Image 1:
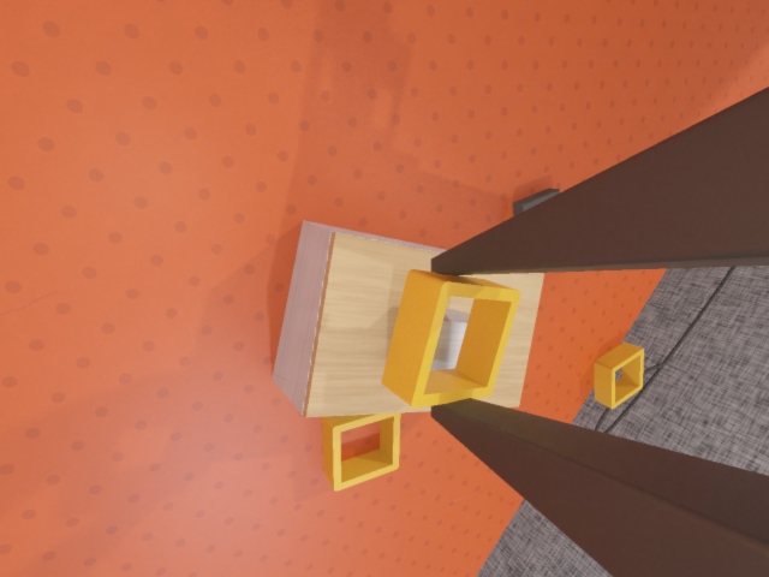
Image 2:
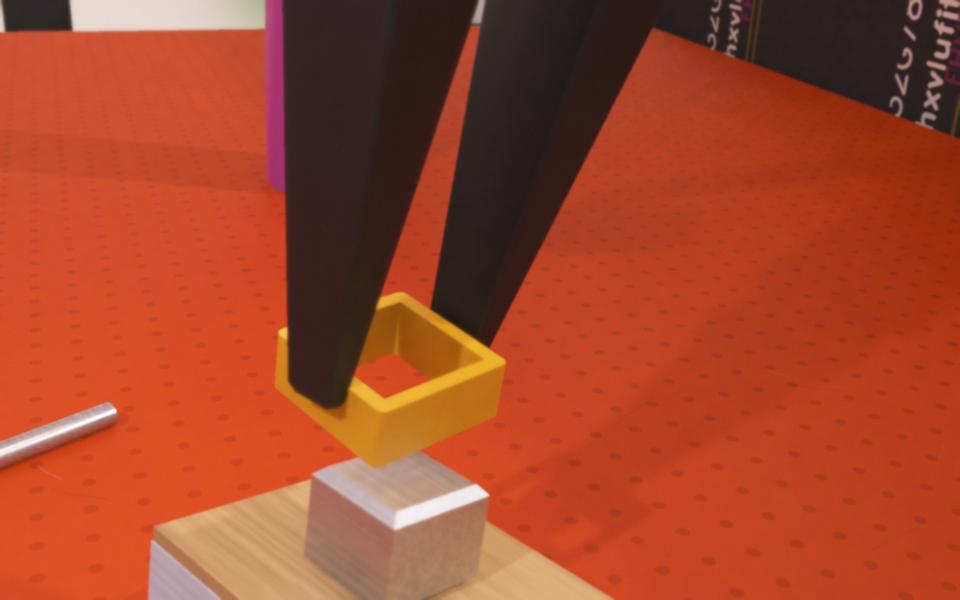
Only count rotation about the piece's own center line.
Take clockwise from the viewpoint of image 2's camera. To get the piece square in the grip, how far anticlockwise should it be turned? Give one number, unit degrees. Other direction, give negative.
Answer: 4
